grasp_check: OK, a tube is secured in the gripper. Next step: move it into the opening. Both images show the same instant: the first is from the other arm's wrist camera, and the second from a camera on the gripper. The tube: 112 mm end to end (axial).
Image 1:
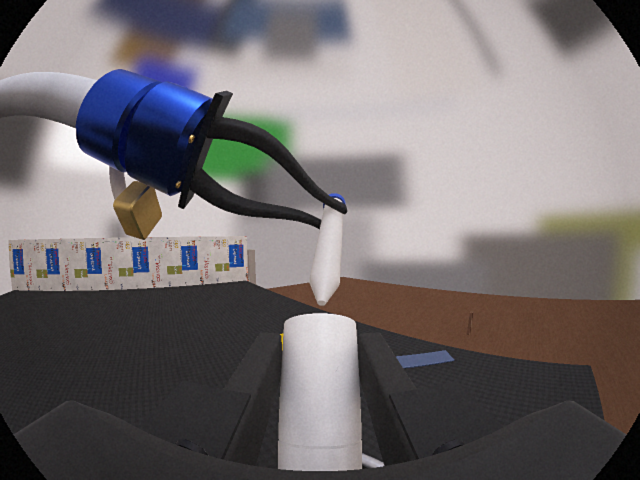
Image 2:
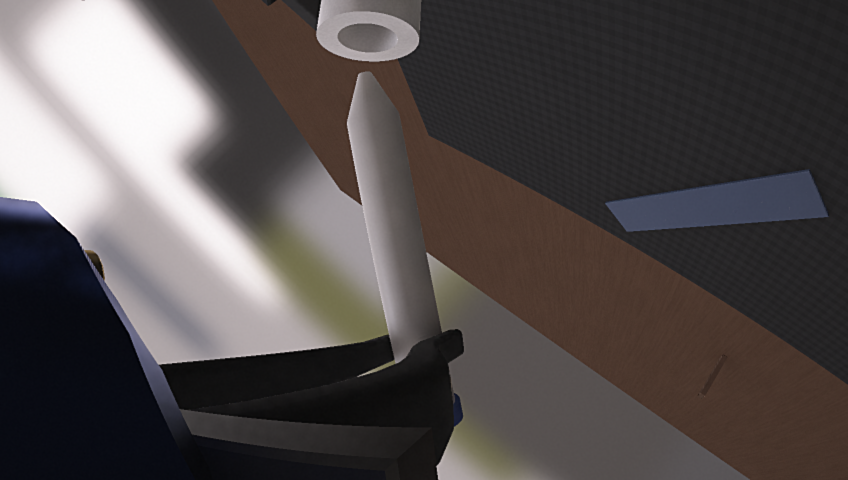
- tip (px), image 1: [321, 303]
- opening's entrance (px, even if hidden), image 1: [320, 326]
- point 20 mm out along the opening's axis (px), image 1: [320, 288]
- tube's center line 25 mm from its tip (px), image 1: [326, 269]
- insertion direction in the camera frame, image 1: [0.00, 0.76, -0.65]
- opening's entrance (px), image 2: [367, 38]
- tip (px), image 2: [364, 73]
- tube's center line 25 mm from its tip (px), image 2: [379, 151]
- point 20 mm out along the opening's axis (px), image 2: [362, 95]
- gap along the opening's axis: 12.2 mm
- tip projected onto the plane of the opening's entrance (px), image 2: [368, 39]
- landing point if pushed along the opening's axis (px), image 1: [321, 326]

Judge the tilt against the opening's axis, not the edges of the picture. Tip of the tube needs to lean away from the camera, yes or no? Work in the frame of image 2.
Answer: Yes

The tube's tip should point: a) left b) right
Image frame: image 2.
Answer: b

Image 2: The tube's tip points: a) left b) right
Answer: a

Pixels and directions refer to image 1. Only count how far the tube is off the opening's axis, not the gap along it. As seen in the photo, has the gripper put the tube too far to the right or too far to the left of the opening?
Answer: It has put it too far to the right.

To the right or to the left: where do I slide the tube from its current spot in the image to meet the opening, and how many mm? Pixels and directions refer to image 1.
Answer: To the left, 0.8 mm
